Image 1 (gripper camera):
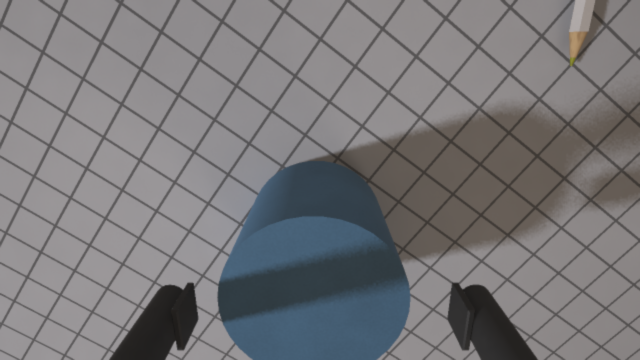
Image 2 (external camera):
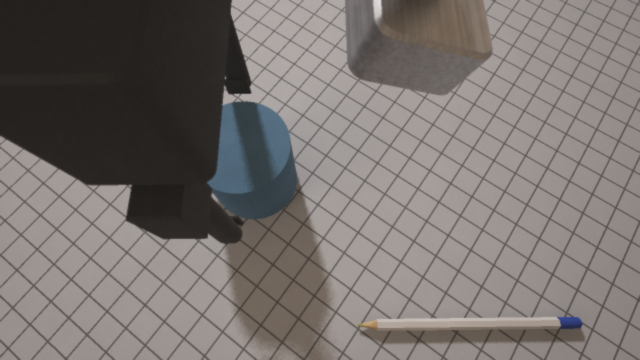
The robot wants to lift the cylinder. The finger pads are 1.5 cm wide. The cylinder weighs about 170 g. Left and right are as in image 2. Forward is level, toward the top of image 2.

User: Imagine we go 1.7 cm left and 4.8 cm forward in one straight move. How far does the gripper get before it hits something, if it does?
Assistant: About 1.8 cm
